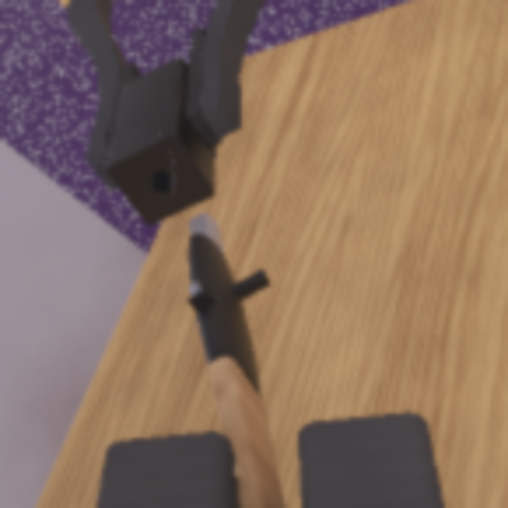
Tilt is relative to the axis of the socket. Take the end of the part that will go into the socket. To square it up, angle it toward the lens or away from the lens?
Toward the lens
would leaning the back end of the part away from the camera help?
yes
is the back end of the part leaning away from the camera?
no
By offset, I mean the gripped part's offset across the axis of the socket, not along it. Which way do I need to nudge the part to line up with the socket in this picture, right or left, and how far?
Left, 5.5 mm
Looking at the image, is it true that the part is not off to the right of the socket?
No
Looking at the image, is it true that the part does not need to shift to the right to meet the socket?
Yes
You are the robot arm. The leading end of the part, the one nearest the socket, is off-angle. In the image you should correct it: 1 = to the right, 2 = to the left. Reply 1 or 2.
1
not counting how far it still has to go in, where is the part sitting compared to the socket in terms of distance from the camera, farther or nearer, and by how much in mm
nearer, 4.2 mm
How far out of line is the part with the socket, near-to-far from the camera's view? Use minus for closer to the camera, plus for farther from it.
-4.2 mm
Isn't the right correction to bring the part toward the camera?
No
